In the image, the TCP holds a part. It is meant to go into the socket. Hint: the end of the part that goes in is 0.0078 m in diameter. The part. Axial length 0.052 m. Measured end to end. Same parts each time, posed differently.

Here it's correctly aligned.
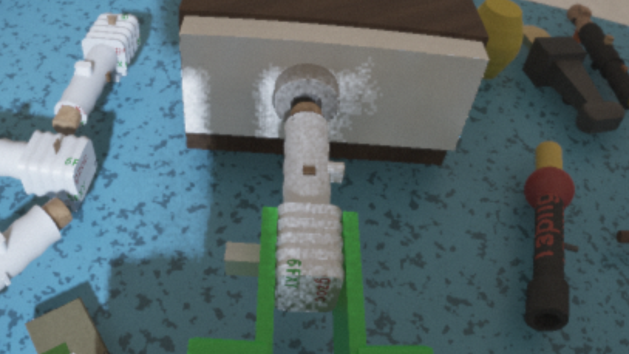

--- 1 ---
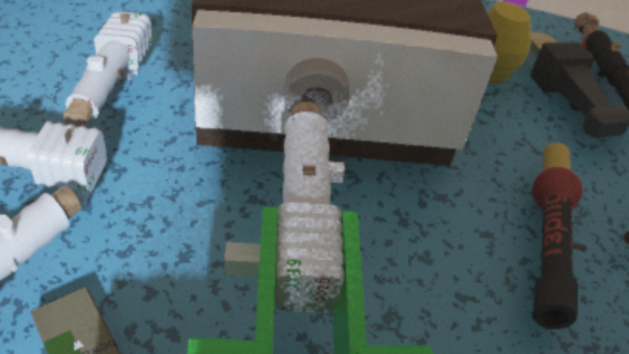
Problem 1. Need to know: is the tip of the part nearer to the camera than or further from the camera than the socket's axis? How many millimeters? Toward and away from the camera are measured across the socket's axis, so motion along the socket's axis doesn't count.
0 mm

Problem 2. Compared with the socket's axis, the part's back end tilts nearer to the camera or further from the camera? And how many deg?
2 degrees further

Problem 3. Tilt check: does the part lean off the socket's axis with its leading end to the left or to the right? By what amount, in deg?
1 degree left

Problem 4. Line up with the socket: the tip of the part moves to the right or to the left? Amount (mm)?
3 mm right

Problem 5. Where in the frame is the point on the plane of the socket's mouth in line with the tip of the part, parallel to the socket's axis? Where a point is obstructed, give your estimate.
(306, 100)

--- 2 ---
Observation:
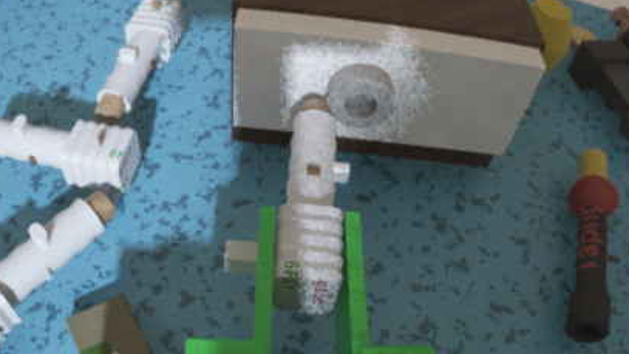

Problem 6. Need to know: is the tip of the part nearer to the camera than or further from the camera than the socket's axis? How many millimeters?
1 mm further

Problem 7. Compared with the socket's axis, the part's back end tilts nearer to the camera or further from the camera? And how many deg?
1 degree nearer

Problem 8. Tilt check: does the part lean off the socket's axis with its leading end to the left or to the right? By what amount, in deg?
0 degrees

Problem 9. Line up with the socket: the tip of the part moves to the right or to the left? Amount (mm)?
11 mm right

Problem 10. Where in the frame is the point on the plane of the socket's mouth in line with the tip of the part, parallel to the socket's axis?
(315, 107)
